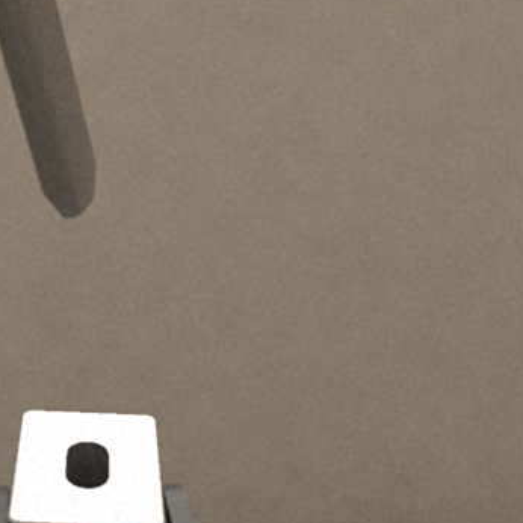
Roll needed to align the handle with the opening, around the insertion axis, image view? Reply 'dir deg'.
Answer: ccw 27
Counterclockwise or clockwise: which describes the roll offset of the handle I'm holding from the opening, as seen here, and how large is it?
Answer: Clockwise, 27°.
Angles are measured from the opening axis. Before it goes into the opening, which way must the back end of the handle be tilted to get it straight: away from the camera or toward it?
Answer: The back end must be tilted 5° away from the camera.
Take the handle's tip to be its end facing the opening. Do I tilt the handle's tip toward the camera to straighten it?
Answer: Yes.
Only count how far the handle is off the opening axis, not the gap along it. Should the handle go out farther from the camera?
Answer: Yes
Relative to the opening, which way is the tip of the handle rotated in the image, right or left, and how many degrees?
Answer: Right, 15 degrees
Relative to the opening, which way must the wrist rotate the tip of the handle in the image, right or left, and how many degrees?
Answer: Left, 15 degrees
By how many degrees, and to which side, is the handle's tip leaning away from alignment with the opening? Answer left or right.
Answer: 15 degrees, right
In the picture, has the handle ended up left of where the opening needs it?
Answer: Yes
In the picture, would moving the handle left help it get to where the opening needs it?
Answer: No
